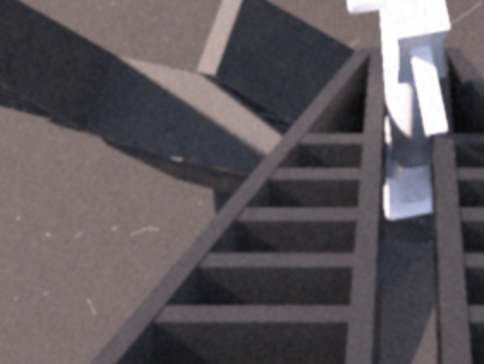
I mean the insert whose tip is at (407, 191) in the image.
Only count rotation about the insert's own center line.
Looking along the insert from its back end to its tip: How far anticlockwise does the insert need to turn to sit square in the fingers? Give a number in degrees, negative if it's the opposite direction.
-10
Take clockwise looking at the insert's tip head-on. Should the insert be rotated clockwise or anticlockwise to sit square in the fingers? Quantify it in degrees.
10° anticlockwise
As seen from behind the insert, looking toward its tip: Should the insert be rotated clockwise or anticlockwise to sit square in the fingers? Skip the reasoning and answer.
clockwise
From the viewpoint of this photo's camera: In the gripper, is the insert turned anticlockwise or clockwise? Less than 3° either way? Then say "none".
anticlockwise
